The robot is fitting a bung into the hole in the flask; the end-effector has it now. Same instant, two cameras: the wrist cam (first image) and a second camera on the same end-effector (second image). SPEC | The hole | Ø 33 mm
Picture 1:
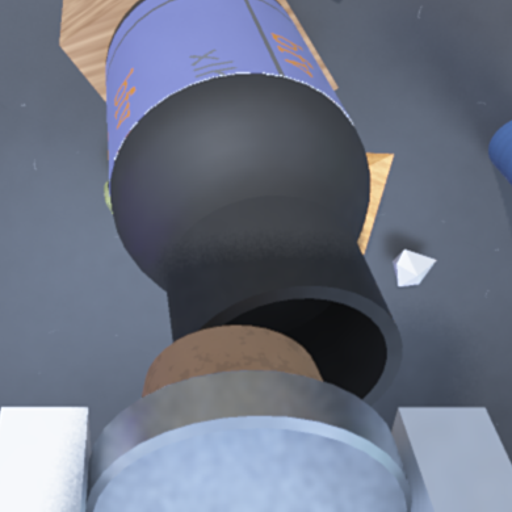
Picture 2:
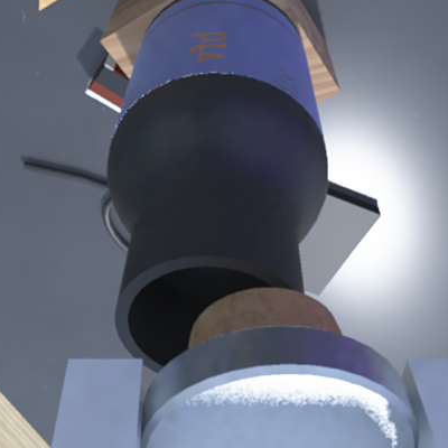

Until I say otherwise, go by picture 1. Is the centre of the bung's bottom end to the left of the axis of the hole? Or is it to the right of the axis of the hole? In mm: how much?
10.2 mm left
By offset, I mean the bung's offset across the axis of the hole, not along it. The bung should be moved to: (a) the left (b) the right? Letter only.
b
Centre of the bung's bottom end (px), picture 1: x=230, y=386
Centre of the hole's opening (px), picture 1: x=290, y=369
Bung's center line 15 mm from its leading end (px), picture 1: x=241, y=471
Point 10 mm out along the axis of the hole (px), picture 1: x=304, y=421
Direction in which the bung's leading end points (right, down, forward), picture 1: [0.00, -0.52, 0.85]
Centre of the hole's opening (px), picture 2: x=210, y=326
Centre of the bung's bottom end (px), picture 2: x=264, y=339
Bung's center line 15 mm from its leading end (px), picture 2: x=273, y=412
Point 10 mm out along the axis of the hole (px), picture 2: x=208, y=371
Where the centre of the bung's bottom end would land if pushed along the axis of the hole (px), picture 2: x=263, y=328
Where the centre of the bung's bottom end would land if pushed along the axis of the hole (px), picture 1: x=228, y=373
